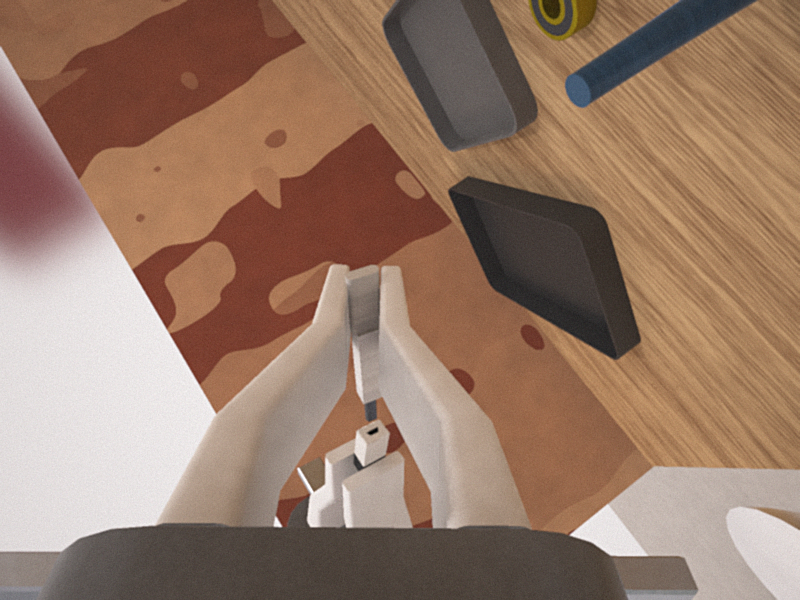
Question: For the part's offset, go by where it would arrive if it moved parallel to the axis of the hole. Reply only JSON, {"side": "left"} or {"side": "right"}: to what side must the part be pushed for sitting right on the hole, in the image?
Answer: {"side": "right"}

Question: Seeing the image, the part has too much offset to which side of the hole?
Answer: The left

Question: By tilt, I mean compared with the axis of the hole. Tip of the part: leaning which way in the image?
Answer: Right

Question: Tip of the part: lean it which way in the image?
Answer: Left

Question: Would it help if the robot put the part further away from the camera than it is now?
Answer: No

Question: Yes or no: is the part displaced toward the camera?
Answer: No
